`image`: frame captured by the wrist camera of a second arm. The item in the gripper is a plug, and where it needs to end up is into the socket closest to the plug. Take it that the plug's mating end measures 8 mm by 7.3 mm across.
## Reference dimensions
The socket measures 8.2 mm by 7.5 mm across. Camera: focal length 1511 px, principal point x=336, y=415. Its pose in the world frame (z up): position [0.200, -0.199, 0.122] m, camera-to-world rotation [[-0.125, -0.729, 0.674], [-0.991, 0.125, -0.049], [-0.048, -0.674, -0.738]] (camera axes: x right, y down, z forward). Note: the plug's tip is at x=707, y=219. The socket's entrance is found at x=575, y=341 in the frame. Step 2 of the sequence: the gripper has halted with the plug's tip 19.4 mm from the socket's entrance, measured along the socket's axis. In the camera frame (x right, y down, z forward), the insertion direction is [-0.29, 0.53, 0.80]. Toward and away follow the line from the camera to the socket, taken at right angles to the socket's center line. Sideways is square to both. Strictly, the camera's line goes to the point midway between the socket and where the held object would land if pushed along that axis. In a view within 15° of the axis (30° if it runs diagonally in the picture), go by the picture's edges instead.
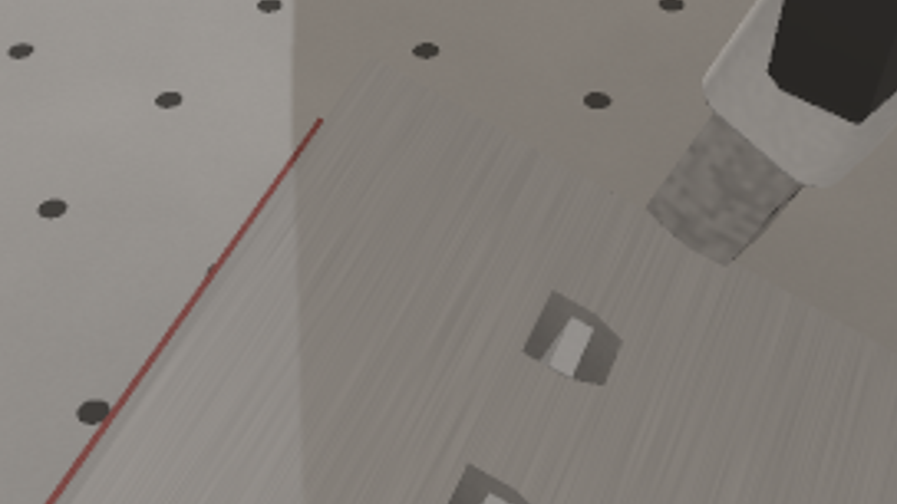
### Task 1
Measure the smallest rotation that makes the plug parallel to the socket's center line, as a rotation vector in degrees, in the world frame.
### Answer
[1, 1, 1]
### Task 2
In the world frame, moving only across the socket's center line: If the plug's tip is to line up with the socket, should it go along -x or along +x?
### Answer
+x
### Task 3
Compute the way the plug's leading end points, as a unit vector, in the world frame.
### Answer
[0.21, 0.30, -0.93]
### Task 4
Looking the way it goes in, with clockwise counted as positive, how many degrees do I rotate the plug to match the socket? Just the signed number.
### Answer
-18
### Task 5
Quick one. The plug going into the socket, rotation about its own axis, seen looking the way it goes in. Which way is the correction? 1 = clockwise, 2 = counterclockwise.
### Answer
2
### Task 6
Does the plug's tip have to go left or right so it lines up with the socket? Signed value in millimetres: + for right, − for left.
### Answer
-2
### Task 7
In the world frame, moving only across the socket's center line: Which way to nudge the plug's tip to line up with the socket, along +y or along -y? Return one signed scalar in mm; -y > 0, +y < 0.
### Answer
-1
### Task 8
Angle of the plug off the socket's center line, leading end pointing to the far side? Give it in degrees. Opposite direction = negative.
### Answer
2
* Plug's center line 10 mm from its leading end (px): x=776, y=131
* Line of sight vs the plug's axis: 49 degrees
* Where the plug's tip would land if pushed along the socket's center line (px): x=595, y=362
